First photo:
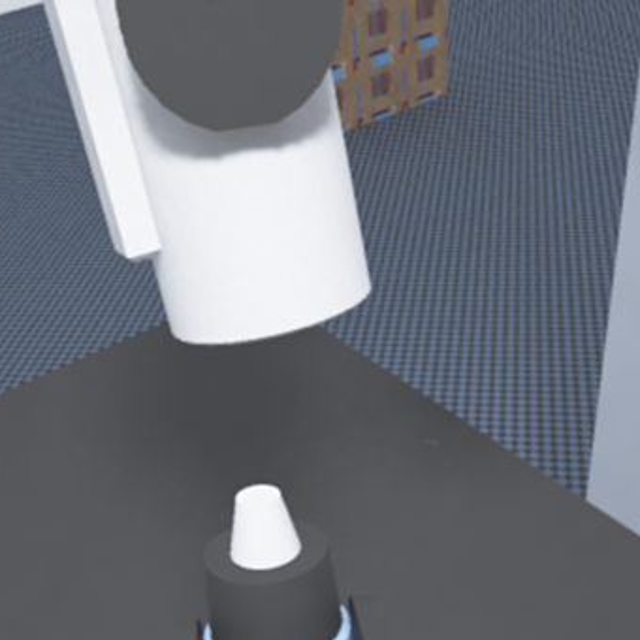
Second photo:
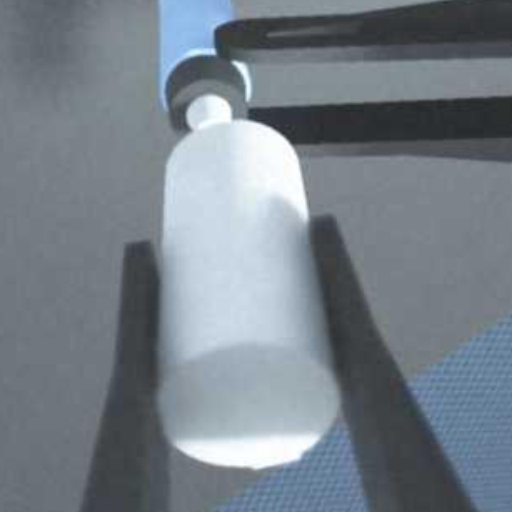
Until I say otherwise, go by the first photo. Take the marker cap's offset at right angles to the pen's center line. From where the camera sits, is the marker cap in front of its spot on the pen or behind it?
in front
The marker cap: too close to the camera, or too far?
Too close
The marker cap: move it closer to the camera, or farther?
Farther
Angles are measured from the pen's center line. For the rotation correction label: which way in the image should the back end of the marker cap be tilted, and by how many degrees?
Right, 6°
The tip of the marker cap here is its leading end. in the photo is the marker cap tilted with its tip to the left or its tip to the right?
right
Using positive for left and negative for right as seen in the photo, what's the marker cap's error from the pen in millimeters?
-3.2 mm
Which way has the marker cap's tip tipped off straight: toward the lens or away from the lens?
Toward the lens, by 2°.
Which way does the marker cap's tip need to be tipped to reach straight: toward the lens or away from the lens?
Away from the lens, by 2°.
